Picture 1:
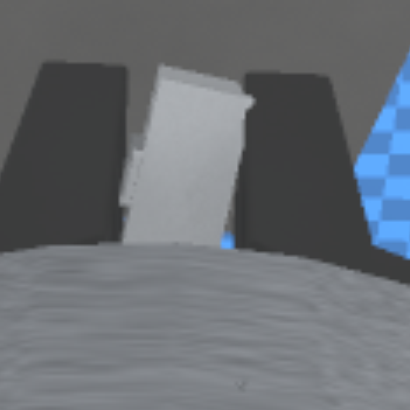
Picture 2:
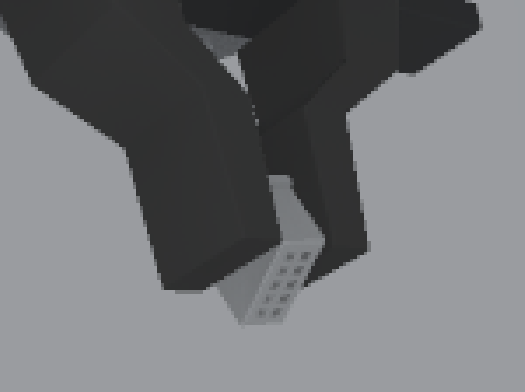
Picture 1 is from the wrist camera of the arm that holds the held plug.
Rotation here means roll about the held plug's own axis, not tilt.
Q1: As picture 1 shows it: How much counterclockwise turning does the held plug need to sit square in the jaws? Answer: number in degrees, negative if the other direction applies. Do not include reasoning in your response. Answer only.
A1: +10
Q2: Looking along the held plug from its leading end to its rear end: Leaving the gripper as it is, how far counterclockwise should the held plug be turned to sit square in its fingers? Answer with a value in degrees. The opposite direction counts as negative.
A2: -10
